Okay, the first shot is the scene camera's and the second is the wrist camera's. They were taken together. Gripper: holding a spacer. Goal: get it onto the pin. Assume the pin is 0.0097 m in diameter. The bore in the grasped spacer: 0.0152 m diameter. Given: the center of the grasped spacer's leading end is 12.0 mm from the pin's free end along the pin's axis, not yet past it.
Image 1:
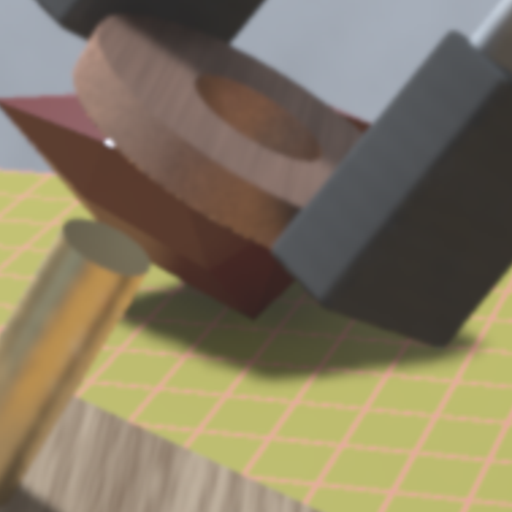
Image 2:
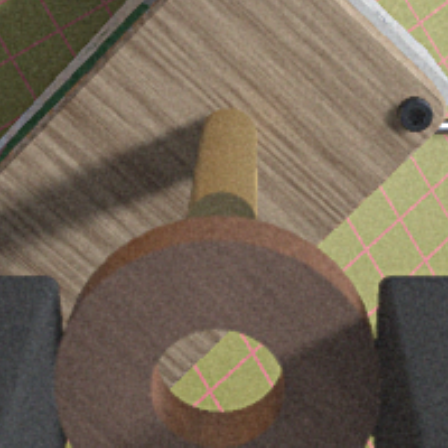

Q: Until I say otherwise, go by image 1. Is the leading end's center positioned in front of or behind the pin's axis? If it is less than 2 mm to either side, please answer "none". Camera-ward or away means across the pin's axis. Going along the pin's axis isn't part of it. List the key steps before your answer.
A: Image 1: leading end at (232, 158), pin at (106, 247)
Image 2: leading end at (219, 356), pin at (221, 226)
Let g be the gap along the axis, d the offset away from image 1's camera, and s the offset to the right in image 1
s ≈ 6.3 mm
In image 1 it looks 14.1 mm out along the axis: 0.91 g + 0.42 d - 0.01 s = 14.1
In image 2 it looks 0.9 mm across the axis (right is positive): 0.7 d - 0.71 s = 0.9
Solving: g = 12.0 mm, d = 7.7 mm
Answer: Behind
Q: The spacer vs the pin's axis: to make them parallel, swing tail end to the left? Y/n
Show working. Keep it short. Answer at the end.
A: Leading end at (232, 158)
10 mm back along its center line: (283, 80)
If it were straight, that would be at (280, 80)
The difference has a component of 3.1 px to the right
At about 9.83 px/mm, that's 3.1 / 9.83 = 0.3 mm
Its tail end leans asin(0.3 / 10) = 2° that way, so its leading end points to the left
Answer: Yes
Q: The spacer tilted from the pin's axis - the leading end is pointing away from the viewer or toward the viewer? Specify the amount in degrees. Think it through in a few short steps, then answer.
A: If it were straight, the spacer would be seen about 69° from end-on
It's seen about 71° from end-on
Its tail end leans 71 - 69 = 2° away from the viewer, so its leading end points toward the viewer
Answer: 2° toward
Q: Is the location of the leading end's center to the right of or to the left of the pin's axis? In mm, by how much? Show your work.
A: Leading end at (232, 158), pin at (106, 247)
Gap along the axis ≈ 12.0 mm
Pushed straight on, it lands at (177, 249)
Its miss has a component of 61.9 px to the right
Scale that way ≈ 9.84 px/mm
Offset = 61.9 / 9.84 = 6.3 mm
Answer: 6.3 mm right
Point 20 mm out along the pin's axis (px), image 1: (202, 86)
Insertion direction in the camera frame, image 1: [-0.54, 0.81, 0.23]
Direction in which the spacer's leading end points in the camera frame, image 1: [-0.56, 0.81, 0.19]
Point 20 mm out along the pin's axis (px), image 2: (214, 321)
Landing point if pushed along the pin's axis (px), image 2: (223, 295)
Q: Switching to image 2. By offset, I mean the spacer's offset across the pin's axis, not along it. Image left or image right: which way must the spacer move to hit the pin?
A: Image left
